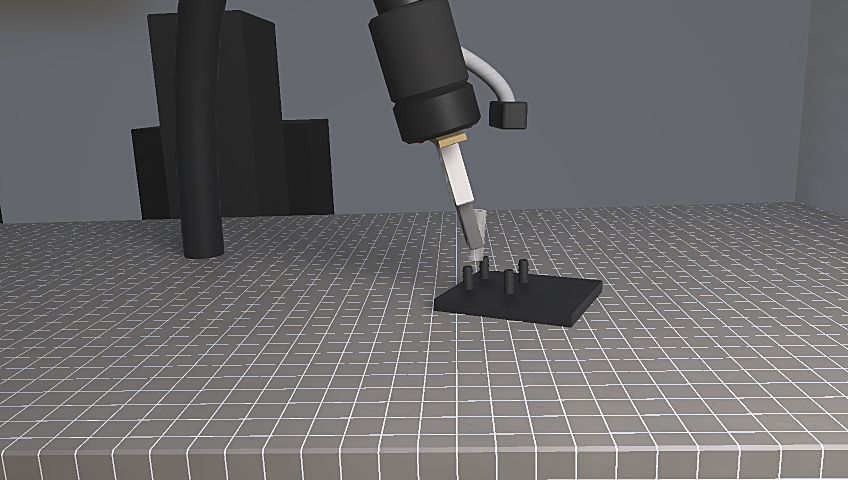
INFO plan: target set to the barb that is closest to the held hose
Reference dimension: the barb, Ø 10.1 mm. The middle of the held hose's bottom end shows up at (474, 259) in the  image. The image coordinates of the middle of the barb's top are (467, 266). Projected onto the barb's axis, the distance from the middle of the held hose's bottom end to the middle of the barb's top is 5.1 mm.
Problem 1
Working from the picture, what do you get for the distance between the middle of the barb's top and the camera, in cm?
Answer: 62.8 cm
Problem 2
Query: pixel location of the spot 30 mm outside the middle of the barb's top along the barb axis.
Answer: (466, 234)
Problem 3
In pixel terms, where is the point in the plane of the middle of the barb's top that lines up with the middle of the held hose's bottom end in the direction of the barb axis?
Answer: (474, 264)
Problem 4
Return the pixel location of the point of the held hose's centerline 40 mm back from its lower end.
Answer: (477, 216)
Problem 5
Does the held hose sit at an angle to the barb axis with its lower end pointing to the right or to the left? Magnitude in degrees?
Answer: Left, 5 degrees
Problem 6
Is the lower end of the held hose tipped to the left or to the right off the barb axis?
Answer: Left
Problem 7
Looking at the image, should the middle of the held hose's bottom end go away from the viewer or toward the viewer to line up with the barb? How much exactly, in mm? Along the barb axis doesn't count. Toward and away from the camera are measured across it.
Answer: Can't tell exactly from this view: probably between 10.0 mm toward and 5.0 mm away. A closer look or another angle would help.
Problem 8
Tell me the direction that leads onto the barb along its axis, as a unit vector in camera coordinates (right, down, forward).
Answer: [0.04, 0.98, 0.22]
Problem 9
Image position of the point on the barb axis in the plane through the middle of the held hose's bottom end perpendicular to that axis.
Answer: (467, 261)
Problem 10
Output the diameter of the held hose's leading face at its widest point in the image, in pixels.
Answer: 17 px
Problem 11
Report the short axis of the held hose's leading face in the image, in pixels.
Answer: 4 px
